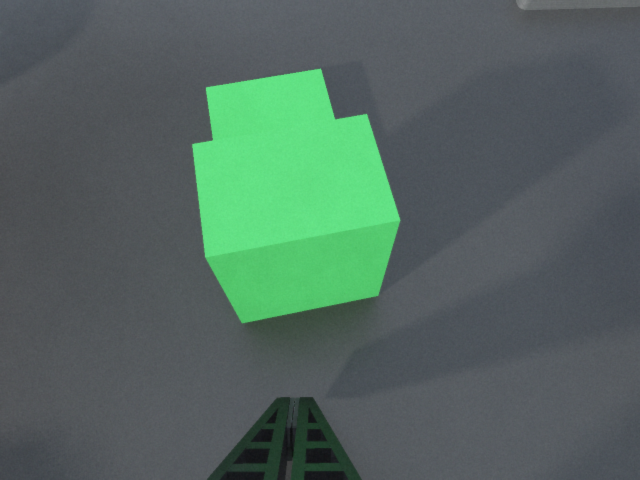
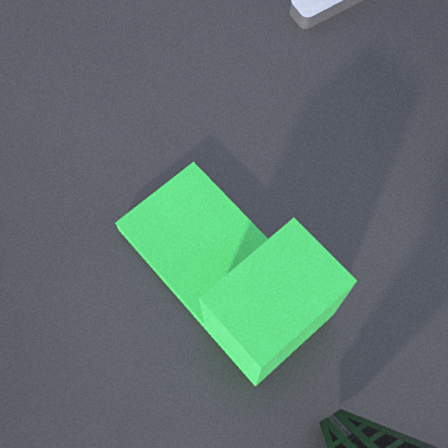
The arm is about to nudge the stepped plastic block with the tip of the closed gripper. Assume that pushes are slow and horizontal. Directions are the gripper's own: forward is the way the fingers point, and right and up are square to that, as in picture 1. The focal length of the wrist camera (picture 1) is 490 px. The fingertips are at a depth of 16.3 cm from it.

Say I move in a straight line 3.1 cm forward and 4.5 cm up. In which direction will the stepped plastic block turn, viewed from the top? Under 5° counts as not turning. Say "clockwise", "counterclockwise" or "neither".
neither

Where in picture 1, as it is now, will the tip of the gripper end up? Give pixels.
[297, 261]

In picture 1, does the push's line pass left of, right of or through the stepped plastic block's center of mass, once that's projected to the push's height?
Through it

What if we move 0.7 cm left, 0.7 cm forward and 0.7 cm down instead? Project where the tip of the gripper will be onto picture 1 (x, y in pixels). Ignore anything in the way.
[276, 422]
